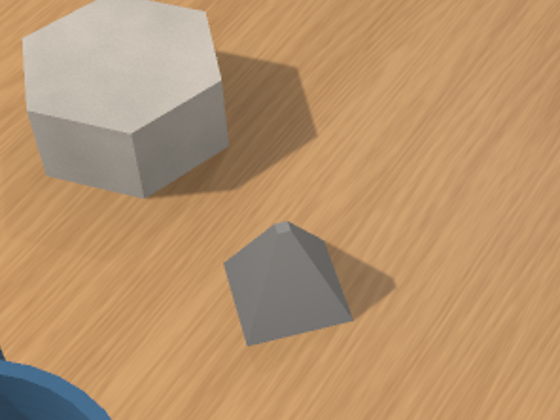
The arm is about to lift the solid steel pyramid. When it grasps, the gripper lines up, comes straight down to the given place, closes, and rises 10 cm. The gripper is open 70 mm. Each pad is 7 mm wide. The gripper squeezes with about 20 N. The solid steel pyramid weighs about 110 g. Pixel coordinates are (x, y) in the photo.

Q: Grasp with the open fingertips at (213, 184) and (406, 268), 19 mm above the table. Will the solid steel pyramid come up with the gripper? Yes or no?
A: No
